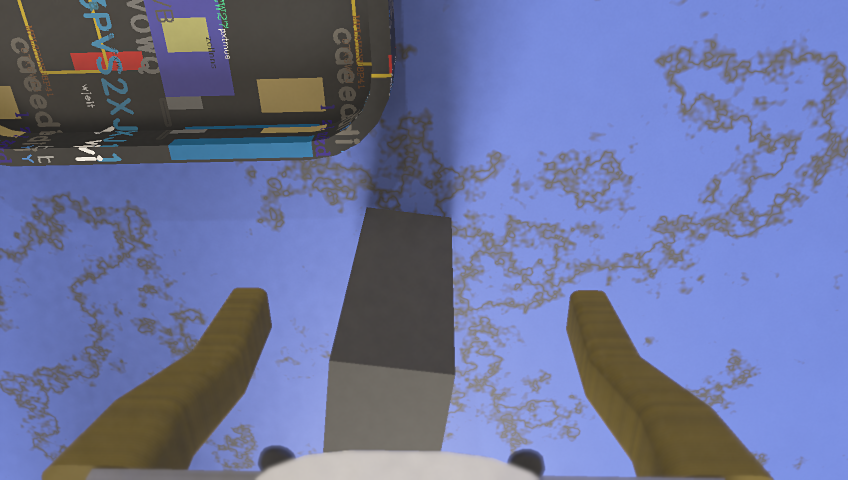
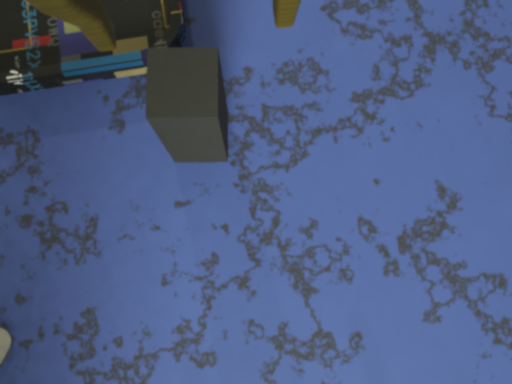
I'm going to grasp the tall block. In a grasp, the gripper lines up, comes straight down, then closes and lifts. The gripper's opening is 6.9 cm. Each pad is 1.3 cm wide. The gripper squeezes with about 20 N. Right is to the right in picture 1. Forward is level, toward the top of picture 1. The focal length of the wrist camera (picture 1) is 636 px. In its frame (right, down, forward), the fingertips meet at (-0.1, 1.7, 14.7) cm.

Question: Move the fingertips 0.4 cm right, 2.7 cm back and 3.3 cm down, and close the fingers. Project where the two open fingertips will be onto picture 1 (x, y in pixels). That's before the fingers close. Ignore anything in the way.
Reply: (321, 322) and (553, 324)

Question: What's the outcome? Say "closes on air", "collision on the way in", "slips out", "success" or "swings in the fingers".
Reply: success
